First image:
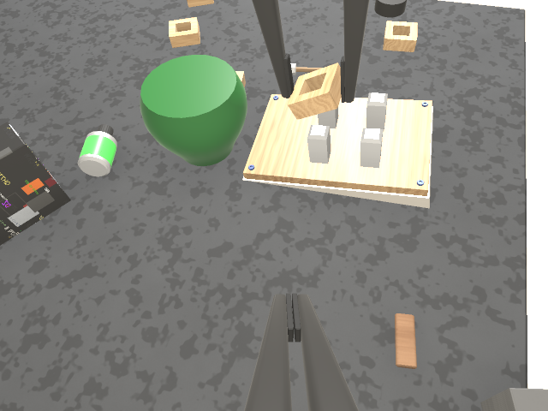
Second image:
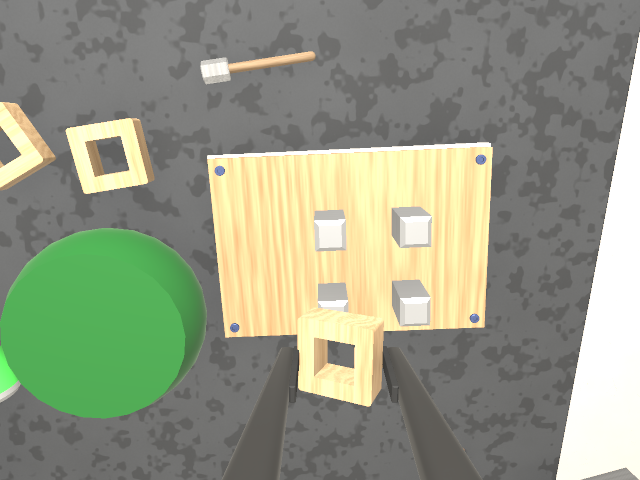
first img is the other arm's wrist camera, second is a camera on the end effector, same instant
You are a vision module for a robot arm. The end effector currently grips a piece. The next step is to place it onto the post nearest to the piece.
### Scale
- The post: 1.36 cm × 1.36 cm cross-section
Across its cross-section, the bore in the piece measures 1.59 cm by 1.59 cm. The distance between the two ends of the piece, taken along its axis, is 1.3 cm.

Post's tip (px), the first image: (318, 130)
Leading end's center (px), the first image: (321, 99)
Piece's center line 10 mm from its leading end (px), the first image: (314, 87)
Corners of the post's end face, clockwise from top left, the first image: (312, 125), (326, 125), (324, 135), (310, 134)
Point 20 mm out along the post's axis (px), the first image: (316, 108)
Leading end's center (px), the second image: (346, 348)
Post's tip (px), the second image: (333, 316)
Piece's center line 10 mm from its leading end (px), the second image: (336, 358)
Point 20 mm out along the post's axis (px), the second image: (334, 336)
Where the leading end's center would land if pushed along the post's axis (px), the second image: (343, 319)
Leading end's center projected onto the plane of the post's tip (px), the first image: (324, 131)

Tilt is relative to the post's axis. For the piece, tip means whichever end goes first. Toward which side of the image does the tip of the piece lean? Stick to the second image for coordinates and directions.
Right

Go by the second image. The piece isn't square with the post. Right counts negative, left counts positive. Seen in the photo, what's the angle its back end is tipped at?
24°

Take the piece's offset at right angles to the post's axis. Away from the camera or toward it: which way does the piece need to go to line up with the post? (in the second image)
toward

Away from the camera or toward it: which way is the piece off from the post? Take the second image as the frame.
away

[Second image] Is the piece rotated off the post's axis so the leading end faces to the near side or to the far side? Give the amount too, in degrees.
Far side, 4°

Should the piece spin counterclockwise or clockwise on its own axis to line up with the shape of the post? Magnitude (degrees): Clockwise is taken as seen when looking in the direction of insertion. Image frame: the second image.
Counterclockwise, 2°

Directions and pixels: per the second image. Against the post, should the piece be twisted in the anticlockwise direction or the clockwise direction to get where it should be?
anticlockwise
